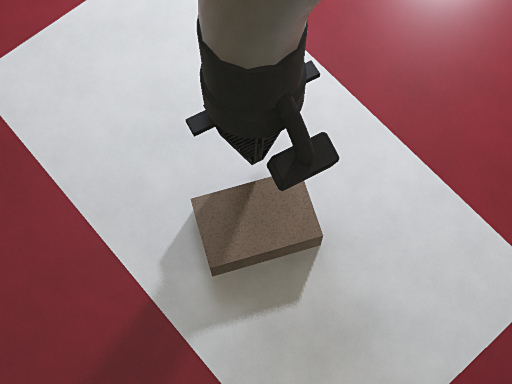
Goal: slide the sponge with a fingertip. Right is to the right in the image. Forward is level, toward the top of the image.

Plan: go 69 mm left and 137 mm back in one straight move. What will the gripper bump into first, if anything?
The sponge
